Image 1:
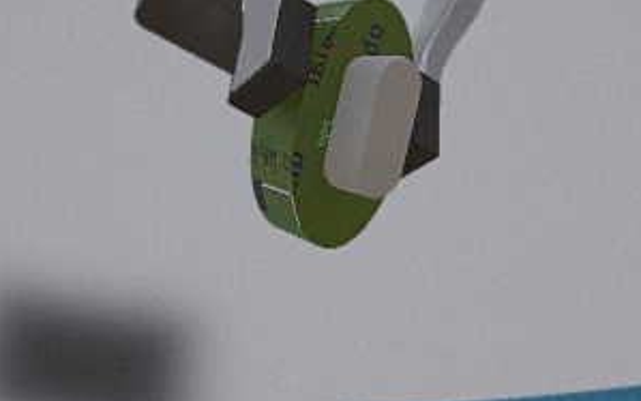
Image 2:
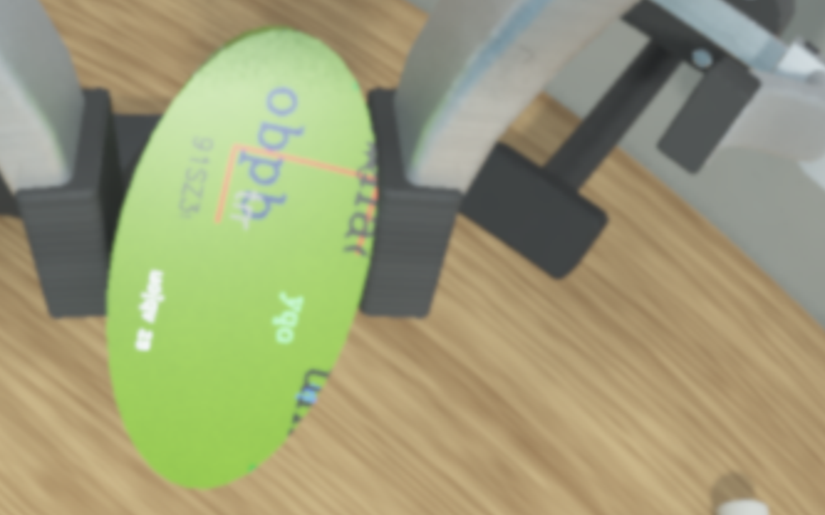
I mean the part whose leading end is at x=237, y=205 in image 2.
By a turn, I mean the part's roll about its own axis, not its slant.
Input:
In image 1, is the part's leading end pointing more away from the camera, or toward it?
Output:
toward
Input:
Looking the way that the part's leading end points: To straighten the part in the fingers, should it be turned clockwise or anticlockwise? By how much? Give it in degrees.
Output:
13° anticlockwise
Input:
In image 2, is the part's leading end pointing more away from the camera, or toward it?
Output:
away
